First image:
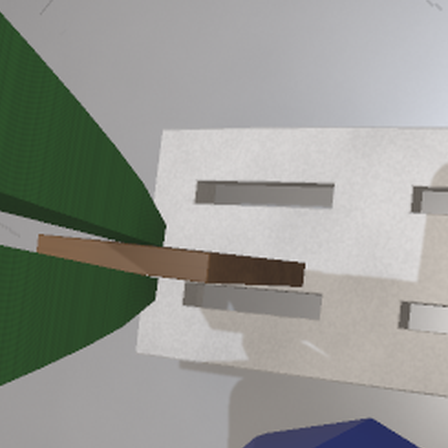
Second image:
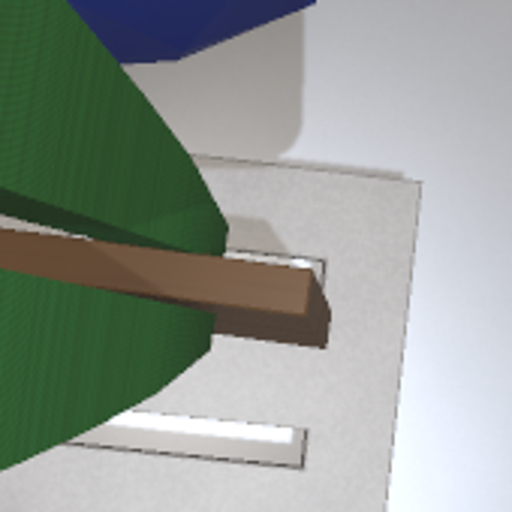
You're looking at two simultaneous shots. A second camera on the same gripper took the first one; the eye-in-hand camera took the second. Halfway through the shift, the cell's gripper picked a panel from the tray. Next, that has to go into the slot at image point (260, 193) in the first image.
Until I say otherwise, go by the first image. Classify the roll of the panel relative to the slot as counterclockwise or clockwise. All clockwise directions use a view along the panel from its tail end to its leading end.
clockwise

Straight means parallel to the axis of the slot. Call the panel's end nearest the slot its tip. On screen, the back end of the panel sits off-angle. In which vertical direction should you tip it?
Up

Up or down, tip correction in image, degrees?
Down 3°

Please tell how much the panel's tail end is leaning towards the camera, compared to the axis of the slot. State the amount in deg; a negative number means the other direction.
9

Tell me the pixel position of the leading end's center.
[227, 265]

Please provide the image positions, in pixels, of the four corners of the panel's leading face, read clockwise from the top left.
[157, 245], [305, 262], [303, 287], [154, 268]

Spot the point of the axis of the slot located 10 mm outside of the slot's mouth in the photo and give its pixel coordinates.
[233, 184]

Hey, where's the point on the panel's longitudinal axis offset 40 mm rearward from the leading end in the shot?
[118, 257]

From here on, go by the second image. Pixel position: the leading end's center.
[197, 312]

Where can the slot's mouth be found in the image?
[176, 436]

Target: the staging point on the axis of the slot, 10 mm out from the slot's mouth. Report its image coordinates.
[176, 441]

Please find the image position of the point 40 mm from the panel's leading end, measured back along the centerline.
[143, 270]

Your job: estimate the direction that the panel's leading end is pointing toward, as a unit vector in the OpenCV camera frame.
[0.02, 0.04, 1.00]

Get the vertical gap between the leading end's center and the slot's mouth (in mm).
7.7 mm

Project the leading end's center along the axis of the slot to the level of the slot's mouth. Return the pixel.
[196, 313]

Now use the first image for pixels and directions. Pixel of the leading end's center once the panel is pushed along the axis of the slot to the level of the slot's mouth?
[248, 270]

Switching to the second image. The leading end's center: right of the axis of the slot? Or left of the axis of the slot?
right

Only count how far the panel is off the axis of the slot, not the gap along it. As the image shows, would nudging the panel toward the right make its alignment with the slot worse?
Yes
